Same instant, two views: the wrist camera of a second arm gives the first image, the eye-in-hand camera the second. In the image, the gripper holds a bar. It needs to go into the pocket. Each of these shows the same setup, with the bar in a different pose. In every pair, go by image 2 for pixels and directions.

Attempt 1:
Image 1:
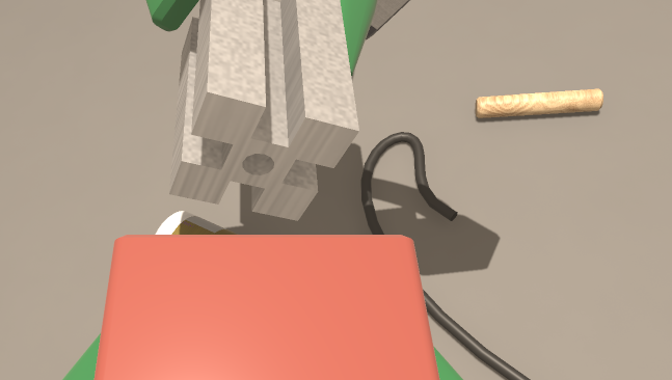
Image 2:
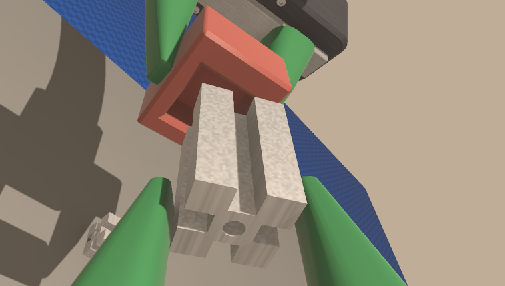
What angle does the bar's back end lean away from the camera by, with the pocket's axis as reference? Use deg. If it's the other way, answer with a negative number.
0
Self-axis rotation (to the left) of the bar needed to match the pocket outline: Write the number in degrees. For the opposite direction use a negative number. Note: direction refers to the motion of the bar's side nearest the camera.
-19
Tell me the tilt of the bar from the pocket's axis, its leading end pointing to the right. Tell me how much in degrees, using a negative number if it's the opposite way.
0
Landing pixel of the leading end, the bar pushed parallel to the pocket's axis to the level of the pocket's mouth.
[229, 89]

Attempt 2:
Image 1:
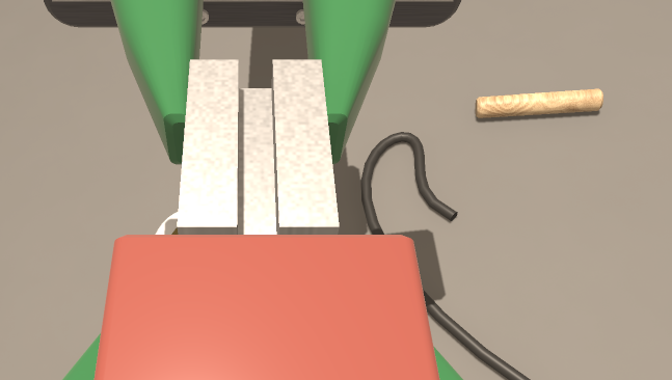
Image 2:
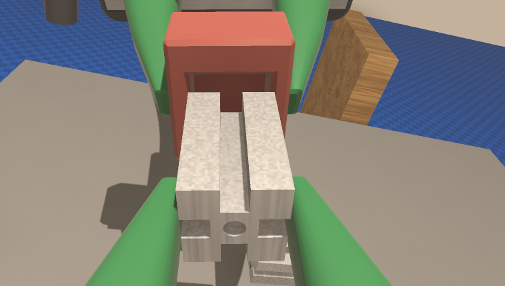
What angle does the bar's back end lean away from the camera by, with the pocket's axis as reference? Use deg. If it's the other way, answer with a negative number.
0
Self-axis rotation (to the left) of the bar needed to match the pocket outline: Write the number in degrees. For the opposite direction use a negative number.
0
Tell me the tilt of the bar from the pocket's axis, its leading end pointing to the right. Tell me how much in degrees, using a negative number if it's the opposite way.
0
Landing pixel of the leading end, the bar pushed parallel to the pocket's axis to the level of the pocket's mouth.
[230, 111]

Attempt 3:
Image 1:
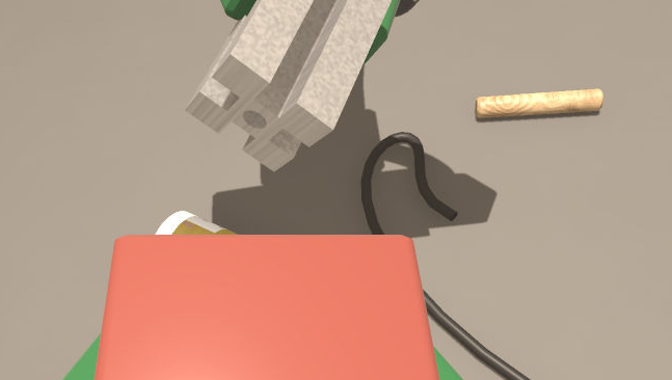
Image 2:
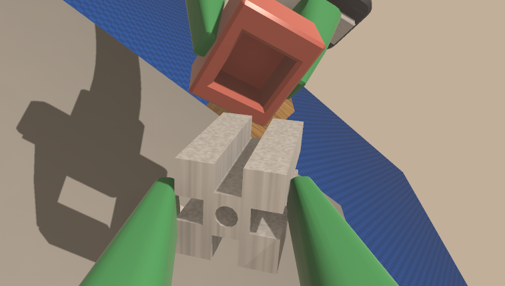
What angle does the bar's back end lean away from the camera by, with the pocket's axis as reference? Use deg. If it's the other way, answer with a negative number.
-21
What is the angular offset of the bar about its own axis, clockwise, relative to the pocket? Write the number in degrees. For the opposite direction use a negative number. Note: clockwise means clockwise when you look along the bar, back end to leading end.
-30
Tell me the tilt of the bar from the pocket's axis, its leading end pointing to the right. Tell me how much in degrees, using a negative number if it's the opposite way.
13
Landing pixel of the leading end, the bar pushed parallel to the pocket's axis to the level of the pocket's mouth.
[250, 79]
